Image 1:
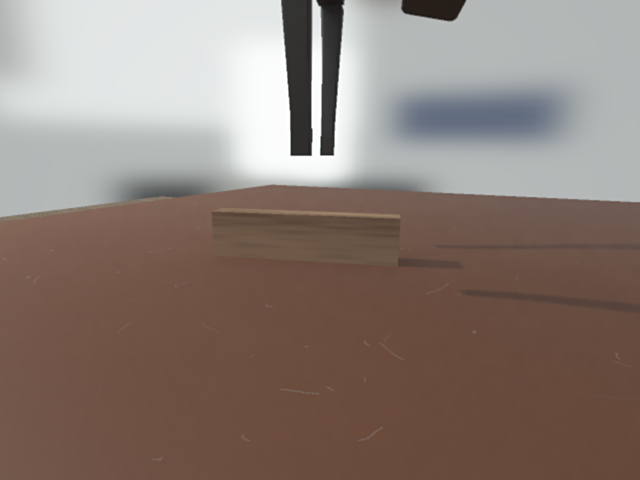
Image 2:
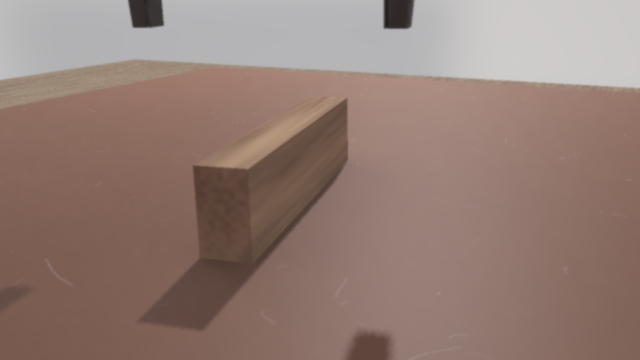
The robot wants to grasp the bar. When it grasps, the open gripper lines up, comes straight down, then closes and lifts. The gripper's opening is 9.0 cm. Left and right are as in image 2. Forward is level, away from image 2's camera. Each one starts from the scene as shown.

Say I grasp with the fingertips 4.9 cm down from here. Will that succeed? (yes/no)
yes

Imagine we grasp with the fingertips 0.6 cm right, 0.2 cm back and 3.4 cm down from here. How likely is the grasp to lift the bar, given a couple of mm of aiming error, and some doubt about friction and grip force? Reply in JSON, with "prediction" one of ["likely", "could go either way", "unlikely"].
{"prediction": "unlikely"}

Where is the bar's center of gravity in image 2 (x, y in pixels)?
(287, 162)

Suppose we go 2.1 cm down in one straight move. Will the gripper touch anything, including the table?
No

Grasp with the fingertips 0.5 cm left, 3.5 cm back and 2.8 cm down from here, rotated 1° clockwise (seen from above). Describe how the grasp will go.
The fingers miss it, and close on air.
